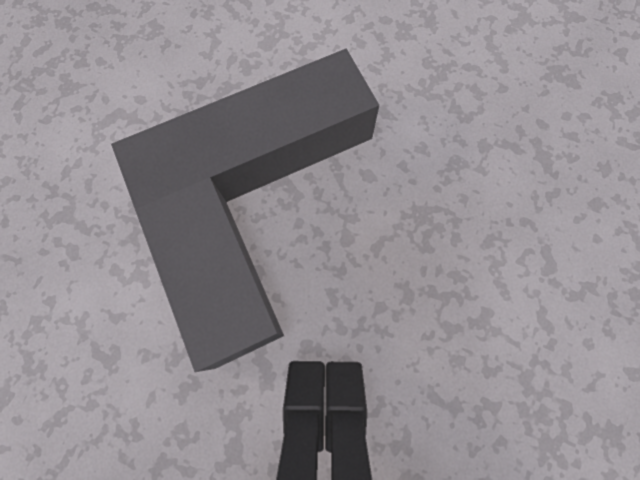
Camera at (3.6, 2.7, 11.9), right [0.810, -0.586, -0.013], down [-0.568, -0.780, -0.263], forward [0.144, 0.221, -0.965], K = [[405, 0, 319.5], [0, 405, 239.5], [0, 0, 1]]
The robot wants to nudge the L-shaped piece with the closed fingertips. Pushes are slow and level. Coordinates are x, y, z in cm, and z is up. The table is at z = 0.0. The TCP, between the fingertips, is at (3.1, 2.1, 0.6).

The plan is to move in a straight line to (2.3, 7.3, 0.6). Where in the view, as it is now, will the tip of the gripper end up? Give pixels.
(194, 243)

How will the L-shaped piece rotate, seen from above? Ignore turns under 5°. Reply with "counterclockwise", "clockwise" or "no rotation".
clockwise
